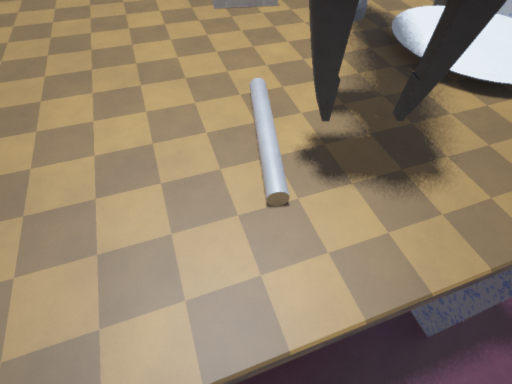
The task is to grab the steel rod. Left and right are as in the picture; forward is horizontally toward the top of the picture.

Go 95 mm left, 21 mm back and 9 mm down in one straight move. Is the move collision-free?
Yes
